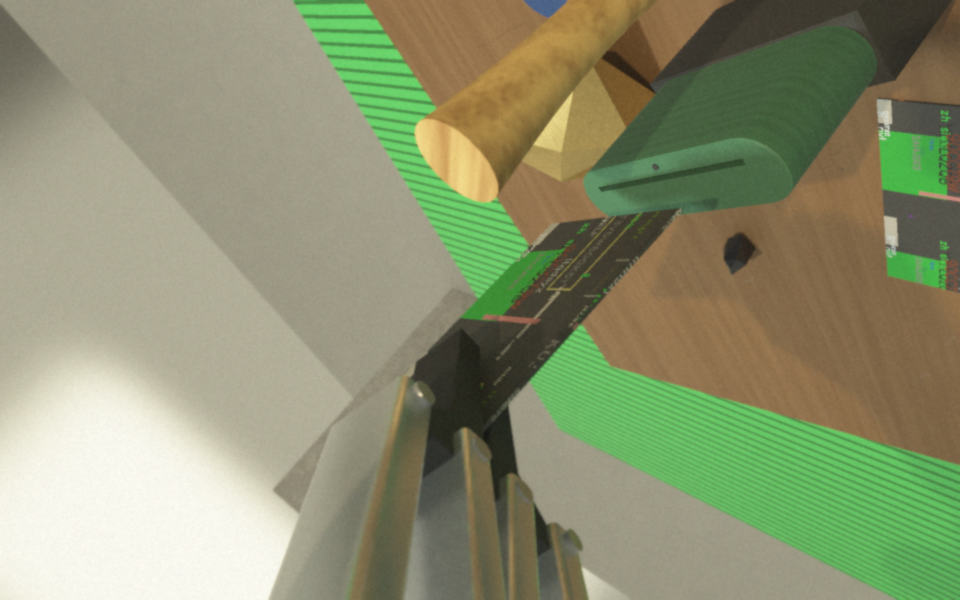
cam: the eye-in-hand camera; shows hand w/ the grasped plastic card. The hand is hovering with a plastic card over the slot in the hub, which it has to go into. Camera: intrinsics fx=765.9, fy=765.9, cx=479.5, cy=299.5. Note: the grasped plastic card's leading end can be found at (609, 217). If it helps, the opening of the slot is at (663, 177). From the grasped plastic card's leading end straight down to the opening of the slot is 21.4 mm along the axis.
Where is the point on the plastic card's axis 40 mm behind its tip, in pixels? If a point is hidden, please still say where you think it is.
(507, 325)
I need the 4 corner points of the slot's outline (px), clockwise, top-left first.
(598, 187), (740, 158), (744, 165), (602, 191)
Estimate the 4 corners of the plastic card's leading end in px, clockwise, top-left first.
(554, 223), (676, 207), (678, 210), (556, 225)
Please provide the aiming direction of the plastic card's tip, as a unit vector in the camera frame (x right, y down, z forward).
[0.66, -0.68, 0.32]
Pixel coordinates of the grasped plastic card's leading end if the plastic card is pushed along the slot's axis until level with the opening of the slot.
(654, 163)
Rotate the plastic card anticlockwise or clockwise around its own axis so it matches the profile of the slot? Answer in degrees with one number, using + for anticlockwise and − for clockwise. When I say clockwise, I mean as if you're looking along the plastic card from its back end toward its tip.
-0.7
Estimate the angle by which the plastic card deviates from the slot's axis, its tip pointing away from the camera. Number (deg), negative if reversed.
-0.8
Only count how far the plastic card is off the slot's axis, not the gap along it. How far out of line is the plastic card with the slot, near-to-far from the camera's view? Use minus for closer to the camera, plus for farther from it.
-2.4 mm
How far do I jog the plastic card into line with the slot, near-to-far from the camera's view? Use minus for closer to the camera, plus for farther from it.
+2.4 mm
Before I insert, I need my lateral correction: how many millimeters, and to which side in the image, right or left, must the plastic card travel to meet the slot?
4.2 mm, right
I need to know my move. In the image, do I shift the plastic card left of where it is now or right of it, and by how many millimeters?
Right of it, 4.2 mm
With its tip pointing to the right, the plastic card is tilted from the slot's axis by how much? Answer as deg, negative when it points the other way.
+3.1
